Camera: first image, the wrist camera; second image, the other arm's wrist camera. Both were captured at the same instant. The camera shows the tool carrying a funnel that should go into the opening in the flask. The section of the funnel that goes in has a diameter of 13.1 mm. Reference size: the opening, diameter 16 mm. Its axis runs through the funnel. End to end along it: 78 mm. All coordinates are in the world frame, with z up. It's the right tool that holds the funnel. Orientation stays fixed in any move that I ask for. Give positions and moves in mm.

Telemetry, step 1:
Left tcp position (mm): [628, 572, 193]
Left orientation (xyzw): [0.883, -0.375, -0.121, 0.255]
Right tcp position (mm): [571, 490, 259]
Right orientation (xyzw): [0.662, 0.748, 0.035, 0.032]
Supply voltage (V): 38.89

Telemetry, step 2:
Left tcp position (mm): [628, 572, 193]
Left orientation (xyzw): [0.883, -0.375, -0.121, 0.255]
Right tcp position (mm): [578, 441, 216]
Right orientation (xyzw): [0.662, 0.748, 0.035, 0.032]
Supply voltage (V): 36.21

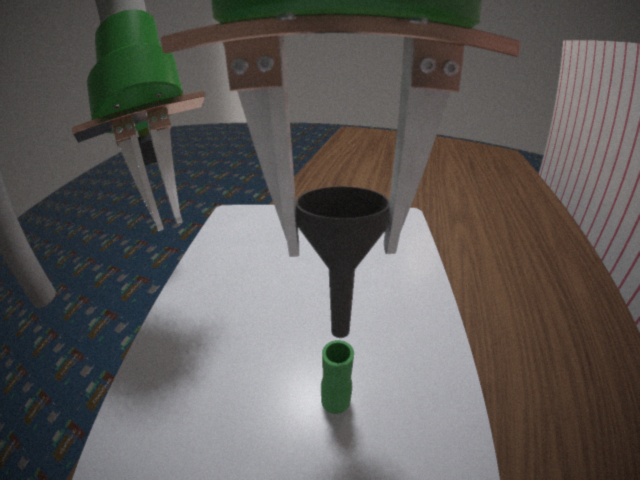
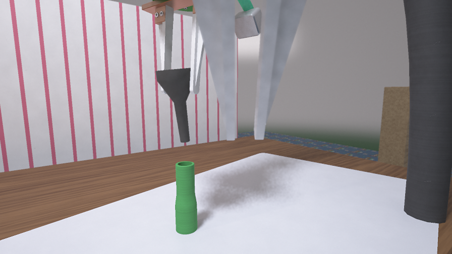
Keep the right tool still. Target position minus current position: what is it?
[0, 0, 0]
